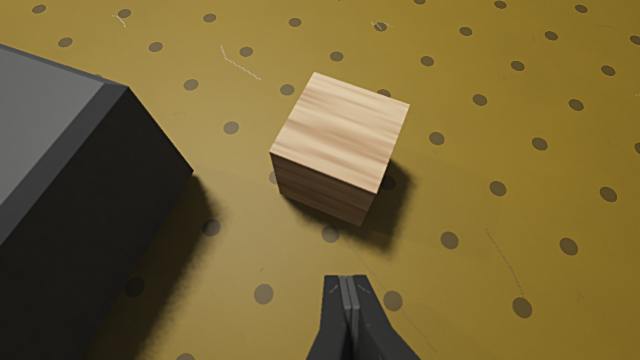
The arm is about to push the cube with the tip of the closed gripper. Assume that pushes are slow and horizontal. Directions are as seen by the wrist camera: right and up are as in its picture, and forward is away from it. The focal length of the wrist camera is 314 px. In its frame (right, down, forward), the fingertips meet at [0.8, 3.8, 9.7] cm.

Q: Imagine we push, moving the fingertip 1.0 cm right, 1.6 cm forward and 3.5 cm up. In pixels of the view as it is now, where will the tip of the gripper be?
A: [368, 188]

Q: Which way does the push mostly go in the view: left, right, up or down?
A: up

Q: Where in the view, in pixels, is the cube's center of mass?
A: [338, 153]

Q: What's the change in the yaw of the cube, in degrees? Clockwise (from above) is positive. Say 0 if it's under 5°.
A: -30
